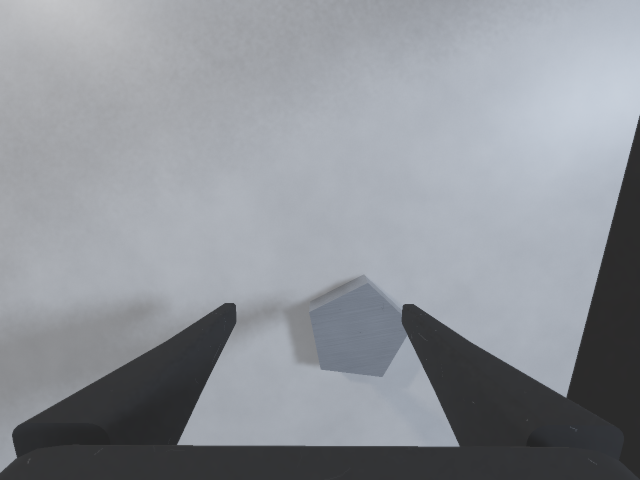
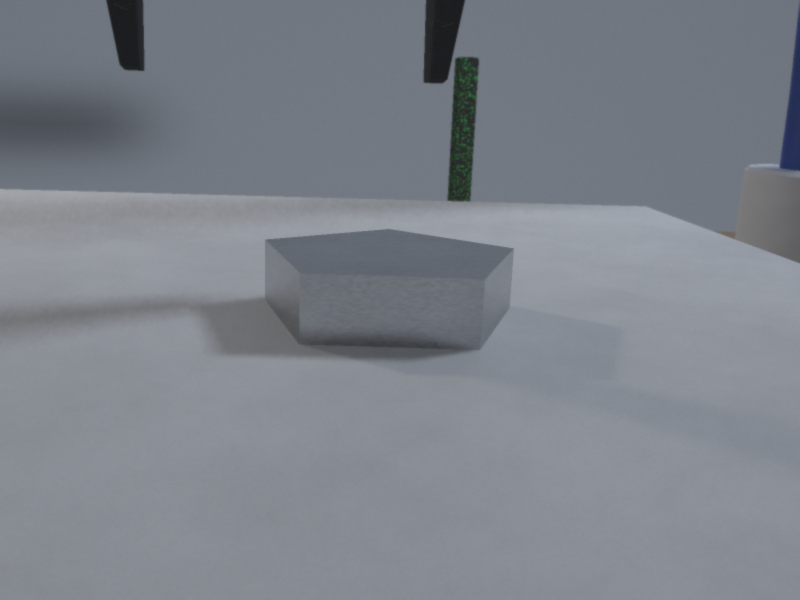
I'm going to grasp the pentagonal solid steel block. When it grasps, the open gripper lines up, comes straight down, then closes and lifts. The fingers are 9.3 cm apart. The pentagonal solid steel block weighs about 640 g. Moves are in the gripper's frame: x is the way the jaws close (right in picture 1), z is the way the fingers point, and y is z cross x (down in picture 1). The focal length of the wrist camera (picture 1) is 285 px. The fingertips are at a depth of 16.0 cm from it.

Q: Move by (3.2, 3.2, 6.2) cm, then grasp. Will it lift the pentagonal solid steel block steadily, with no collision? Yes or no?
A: Yes

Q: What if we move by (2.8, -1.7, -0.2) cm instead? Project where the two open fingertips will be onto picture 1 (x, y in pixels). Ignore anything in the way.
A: (284, 285) and (455, 286)

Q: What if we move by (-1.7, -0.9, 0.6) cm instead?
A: (208, 293) and (370, 293)
